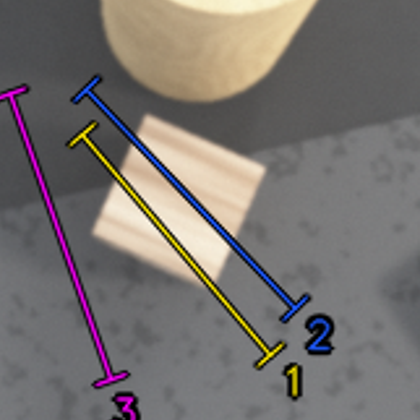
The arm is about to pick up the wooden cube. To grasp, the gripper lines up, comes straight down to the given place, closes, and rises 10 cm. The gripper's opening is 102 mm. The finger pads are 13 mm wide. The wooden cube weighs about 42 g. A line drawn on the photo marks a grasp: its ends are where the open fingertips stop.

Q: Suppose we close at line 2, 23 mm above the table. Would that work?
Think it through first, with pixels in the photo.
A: Open fingertips: (86, 89) and (295, 308)
Way in: clear.
The fingers overlap it by 18 mm from their tips.
Width at the pads: 48 mm
Once gripped, the pads press on it about 20° from head-on.
Weight: about 42 g
Center of mass: (175, 206), 6 mm horizontally from the middle of where it's gripped
The pads can hold that.
Answer: Yes.
